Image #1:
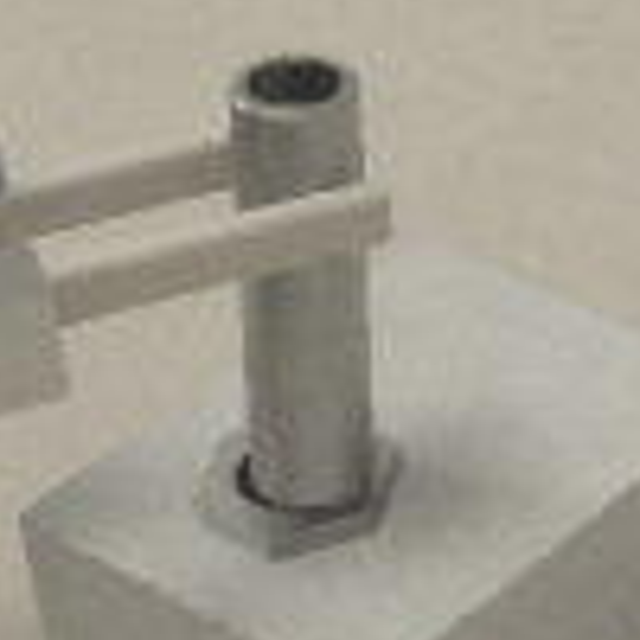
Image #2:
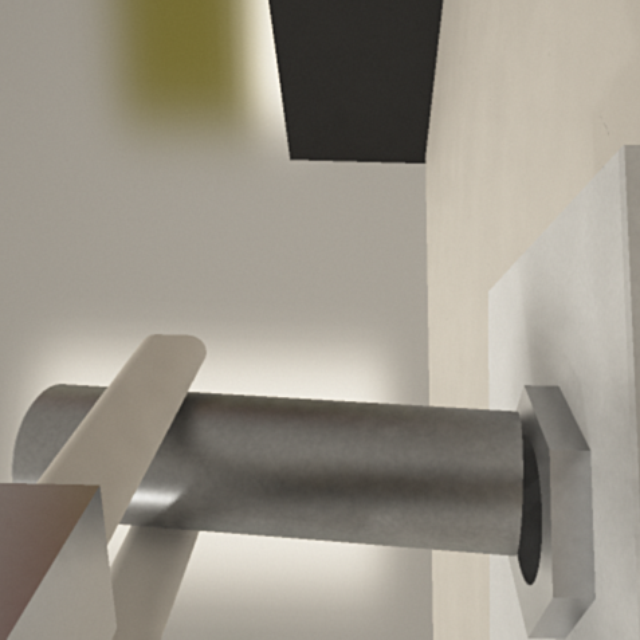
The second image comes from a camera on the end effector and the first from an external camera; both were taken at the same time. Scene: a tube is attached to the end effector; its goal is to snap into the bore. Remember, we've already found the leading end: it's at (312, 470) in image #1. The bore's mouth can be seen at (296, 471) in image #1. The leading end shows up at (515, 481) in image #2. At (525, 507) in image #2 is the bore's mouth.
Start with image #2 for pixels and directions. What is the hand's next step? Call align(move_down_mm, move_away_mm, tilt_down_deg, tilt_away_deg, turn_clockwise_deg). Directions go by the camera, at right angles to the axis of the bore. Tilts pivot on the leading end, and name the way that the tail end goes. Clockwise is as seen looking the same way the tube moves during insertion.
align(3.6, -0.2, 3, -6, 0)
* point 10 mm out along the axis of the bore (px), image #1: (287, 423)
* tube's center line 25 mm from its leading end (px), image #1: (306, 343)
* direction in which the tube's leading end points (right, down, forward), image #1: [-0.01, 0.85, 0.52]
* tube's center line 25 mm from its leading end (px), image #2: (349, 470)
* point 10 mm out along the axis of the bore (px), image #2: (457, 506)
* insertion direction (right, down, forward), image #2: [1.00, 0.03, 0.01]
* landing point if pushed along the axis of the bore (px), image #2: (524, 482)
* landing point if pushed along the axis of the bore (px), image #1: (313, 476)

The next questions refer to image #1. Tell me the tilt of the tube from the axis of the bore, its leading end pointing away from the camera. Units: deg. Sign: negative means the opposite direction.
-2

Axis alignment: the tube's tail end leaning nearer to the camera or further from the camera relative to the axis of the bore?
further
